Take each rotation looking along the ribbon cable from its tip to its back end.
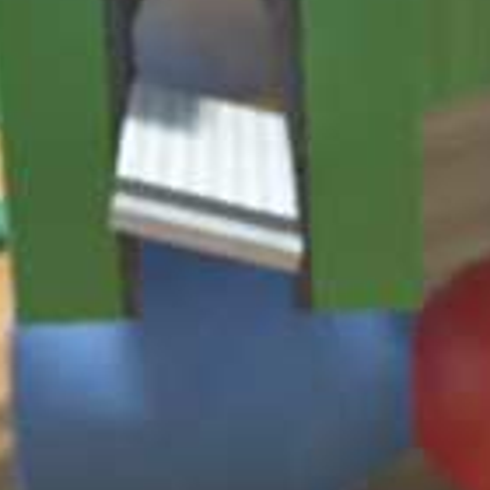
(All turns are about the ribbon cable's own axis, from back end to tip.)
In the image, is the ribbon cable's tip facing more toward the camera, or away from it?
toward
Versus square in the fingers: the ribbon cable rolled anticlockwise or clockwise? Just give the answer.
clockwise
